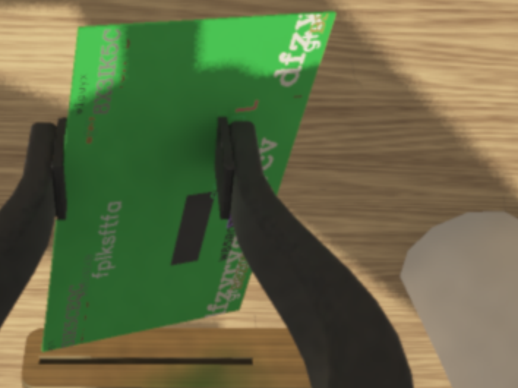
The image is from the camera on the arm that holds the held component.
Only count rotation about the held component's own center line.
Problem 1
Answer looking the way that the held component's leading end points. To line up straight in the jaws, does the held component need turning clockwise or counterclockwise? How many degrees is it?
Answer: clockwise, 22.5°
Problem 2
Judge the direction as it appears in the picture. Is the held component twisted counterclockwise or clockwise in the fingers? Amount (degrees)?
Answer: counterclockwise, 22.5°
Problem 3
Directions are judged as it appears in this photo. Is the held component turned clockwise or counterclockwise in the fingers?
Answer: counterclockwise
